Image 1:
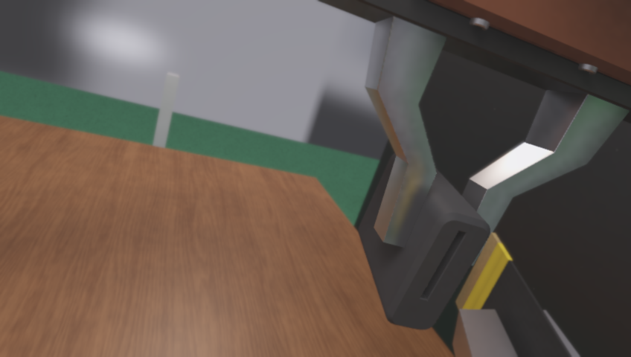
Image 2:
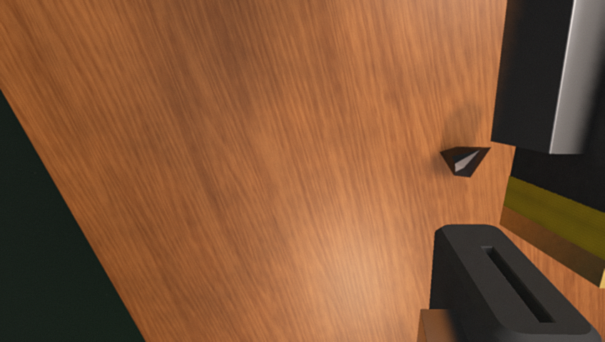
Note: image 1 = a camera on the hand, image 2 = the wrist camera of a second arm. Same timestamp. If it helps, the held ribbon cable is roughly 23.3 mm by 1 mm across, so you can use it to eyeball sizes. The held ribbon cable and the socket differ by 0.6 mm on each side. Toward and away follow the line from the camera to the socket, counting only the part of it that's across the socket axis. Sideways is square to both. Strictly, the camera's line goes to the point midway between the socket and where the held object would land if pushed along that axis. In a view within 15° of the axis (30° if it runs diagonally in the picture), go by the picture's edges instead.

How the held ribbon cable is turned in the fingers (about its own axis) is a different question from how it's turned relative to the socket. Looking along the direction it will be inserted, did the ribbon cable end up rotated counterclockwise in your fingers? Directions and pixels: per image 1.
No

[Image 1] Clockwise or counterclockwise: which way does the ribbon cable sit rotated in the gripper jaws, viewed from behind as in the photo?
Clockwise

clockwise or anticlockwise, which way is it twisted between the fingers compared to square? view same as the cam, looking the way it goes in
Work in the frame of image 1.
clockwise

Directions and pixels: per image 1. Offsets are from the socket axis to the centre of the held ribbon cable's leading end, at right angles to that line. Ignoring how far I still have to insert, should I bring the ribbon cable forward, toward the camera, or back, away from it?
I should bring it back.

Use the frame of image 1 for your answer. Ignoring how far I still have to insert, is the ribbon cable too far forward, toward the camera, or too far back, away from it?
It's too far forward.

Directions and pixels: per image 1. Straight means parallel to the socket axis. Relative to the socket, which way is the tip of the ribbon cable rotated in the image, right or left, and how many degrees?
Right, 8 degrees

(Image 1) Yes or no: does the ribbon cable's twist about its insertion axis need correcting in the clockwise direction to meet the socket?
Yes

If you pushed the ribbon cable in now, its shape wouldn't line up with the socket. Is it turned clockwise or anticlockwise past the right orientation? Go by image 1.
It's turned anticlockwise past it.

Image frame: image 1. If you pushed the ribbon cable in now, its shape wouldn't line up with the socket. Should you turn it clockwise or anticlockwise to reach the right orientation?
Turn it clockwise.

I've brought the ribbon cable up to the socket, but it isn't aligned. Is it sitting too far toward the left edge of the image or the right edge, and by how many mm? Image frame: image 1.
The right edge, 7 mm
